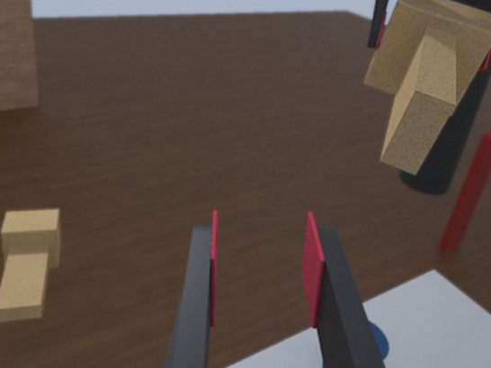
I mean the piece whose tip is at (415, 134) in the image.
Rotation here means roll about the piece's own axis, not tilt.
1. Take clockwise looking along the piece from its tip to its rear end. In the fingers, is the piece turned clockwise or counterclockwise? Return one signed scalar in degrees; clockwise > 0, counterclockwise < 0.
8
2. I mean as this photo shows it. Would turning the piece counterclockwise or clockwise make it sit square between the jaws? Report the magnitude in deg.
counterclockwise, 8°
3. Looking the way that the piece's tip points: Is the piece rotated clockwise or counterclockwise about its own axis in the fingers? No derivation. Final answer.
counterclockwise
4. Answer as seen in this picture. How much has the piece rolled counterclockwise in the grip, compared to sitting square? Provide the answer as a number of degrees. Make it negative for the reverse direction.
-8
